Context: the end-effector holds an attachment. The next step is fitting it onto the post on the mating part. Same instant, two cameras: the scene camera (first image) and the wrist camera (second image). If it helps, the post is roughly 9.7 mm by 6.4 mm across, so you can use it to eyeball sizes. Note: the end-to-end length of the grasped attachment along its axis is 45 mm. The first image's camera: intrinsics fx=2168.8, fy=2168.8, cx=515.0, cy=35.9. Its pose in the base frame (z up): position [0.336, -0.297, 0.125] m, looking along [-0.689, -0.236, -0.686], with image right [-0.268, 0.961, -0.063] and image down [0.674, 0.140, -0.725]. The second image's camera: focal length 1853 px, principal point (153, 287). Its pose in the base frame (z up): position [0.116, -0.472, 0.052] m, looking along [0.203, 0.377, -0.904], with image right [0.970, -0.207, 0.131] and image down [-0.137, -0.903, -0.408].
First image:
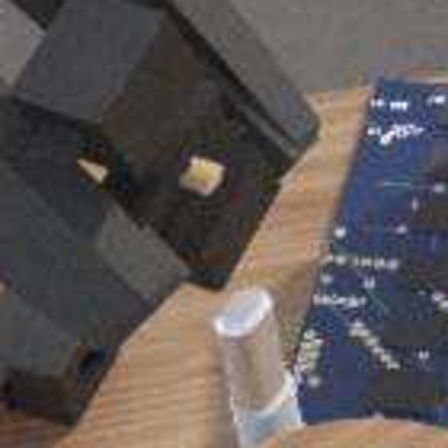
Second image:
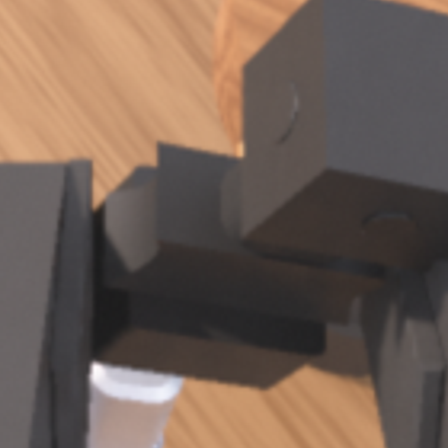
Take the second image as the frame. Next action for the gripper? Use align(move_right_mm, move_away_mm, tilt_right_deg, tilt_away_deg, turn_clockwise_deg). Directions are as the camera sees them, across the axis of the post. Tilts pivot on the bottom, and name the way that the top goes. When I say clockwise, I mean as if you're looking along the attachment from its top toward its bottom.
align(-1.9, 0.5, -15, -2, 5)

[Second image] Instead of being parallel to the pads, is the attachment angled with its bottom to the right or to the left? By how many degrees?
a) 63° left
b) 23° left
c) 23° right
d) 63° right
b

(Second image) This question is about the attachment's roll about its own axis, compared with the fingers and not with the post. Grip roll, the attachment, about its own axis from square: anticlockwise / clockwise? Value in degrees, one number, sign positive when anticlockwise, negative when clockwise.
-1
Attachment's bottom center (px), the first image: (208, 224)
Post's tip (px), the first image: (241, 307)
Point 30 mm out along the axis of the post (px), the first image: (209, 169)
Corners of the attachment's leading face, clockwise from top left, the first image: (196, 154), (284, 184), (221, 296), (131, 263)
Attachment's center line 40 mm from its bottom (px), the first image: (101, 74)
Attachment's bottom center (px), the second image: (182, 299)
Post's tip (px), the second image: (138, 366)
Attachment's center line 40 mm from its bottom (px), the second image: (397, 124)
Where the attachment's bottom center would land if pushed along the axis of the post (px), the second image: (154, 377)
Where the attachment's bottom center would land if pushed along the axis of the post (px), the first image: (229, 312)
